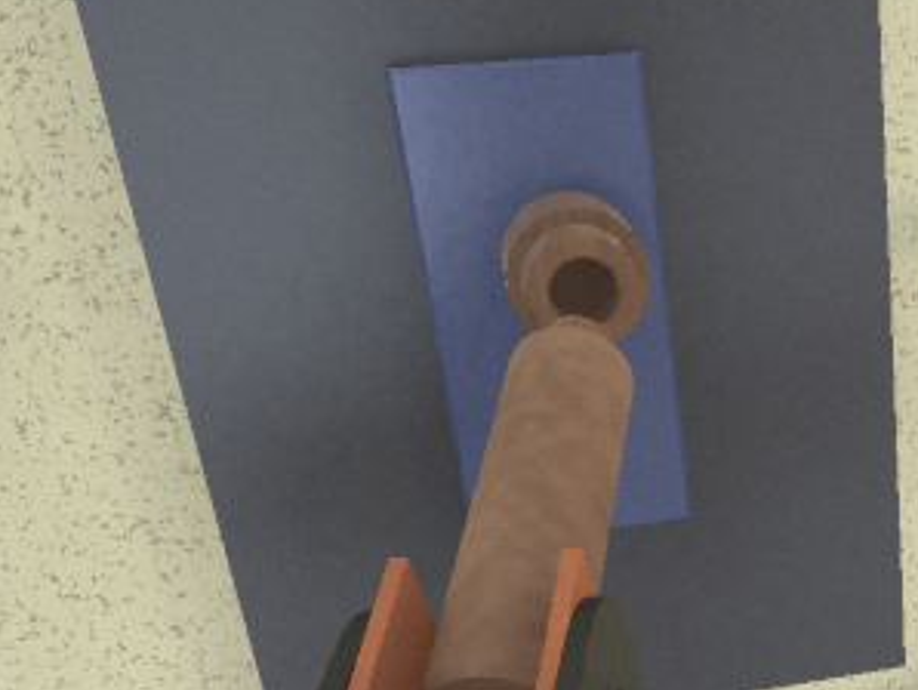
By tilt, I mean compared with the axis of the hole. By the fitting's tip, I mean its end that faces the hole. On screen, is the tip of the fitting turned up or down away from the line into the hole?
up
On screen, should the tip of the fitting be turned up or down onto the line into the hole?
down
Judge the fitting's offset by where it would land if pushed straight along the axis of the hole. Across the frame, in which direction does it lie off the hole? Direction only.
left
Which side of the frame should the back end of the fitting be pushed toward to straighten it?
Right
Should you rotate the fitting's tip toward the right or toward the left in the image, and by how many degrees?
Toward the left, 14°
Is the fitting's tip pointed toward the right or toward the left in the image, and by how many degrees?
Toward the right, 14°
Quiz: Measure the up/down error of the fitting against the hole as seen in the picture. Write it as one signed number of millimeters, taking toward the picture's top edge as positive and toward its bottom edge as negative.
-1.7 mm
